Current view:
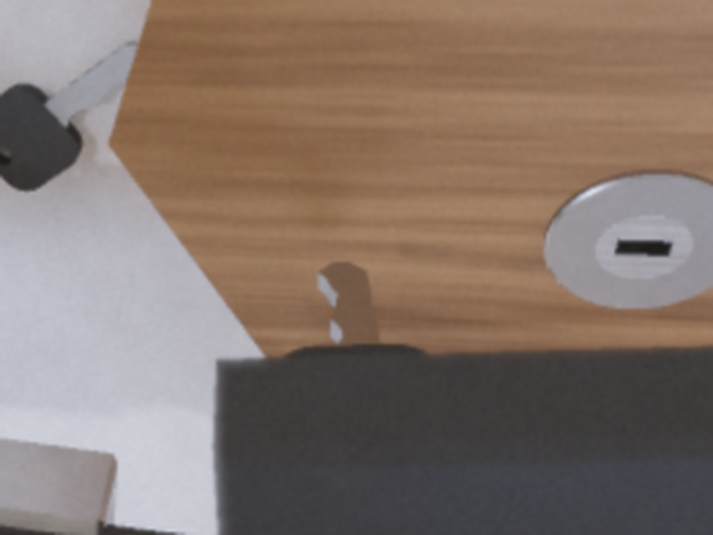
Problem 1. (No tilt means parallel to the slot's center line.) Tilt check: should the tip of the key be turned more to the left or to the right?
right
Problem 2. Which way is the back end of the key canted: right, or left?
It's canted right.
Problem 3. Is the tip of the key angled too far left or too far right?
Too far left
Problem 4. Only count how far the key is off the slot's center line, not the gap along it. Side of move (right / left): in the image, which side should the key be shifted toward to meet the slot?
Right
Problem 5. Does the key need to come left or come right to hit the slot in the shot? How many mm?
Right, 42 mm
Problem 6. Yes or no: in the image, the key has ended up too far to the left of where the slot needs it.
Yes
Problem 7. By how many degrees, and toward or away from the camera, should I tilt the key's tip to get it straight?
20 degrees, toward the camera.
